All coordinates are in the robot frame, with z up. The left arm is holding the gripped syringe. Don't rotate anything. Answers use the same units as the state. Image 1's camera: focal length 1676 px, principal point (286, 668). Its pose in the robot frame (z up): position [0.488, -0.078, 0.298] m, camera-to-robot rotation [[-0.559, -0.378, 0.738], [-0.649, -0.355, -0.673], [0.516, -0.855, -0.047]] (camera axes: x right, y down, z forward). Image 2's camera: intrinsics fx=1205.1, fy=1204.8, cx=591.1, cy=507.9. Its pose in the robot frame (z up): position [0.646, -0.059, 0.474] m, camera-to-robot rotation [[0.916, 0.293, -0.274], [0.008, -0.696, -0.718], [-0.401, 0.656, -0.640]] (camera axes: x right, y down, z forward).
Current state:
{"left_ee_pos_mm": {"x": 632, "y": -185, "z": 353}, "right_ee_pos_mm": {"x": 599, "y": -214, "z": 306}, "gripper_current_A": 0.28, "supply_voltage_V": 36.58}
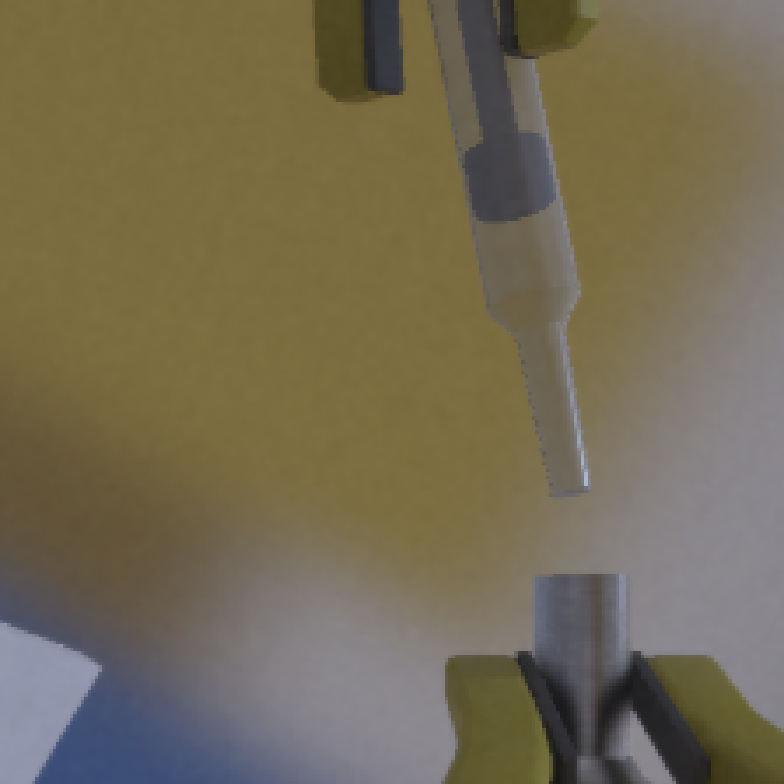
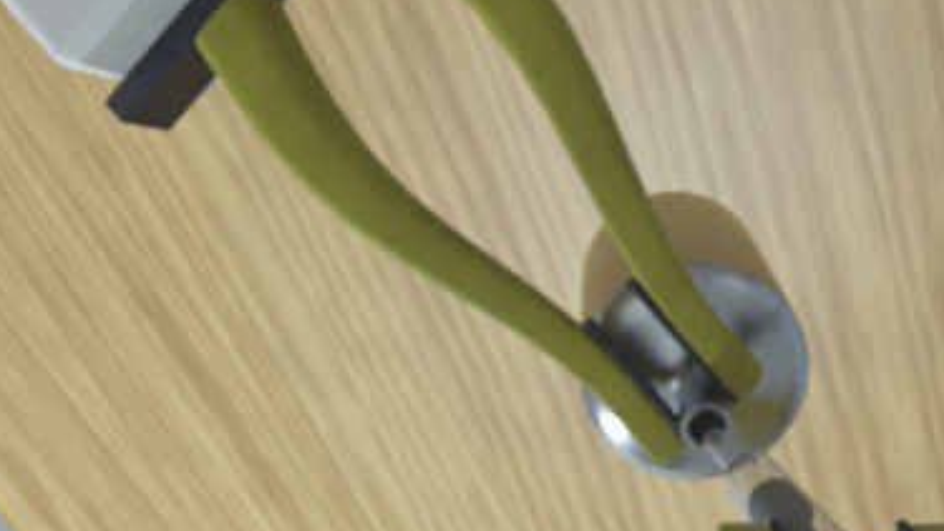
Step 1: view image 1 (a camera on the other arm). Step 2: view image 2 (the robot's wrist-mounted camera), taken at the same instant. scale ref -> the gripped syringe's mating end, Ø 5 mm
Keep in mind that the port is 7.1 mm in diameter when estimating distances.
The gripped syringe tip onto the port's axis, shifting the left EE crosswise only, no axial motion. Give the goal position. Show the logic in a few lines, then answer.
Now at {"x": 632, "y": -185, "z": 353}
Move by {"x": 0, "y": -1, "z": 1}
x: 632 + 0 = 632
y: -185 - 1 = -186
z: 353 + 1 = 354
=> {"x": 632, "y": -186, "z": 354}
